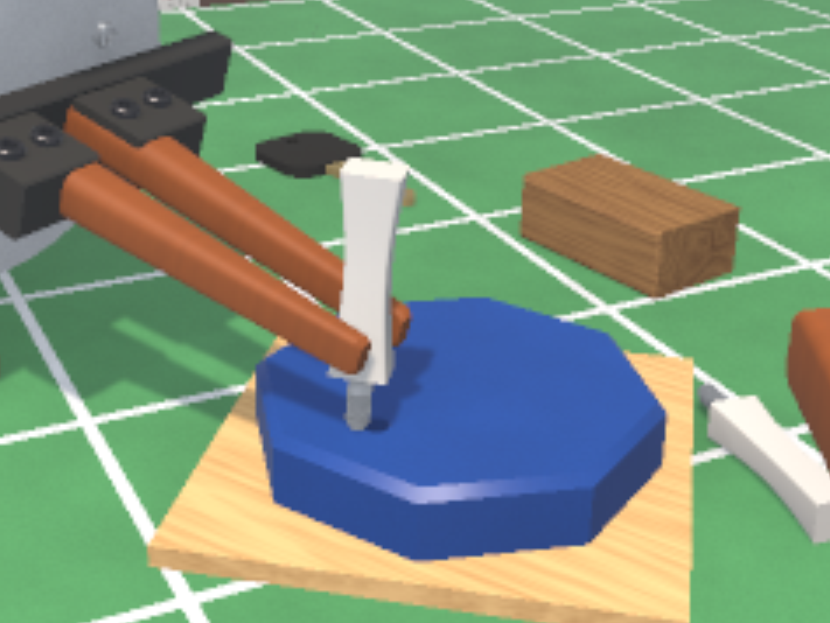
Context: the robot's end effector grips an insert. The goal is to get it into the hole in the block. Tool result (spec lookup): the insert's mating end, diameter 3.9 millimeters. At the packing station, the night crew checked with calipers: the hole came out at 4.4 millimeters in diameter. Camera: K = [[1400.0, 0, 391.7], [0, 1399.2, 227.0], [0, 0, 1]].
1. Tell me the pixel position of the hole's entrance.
[376, 425]
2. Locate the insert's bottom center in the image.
[357, 427]
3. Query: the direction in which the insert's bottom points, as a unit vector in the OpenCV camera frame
[-0.07, 0.93, 0.37]
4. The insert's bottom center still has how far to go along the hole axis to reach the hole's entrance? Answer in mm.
0.2 mm
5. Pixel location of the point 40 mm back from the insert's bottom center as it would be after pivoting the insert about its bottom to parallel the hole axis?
[359, 190]
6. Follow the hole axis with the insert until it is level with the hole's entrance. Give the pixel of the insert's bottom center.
[357, 428]
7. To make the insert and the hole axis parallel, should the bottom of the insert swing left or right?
Right
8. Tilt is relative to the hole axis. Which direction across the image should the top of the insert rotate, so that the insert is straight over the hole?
Left
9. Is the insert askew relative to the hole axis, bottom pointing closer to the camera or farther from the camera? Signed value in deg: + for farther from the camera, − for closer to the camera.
-1
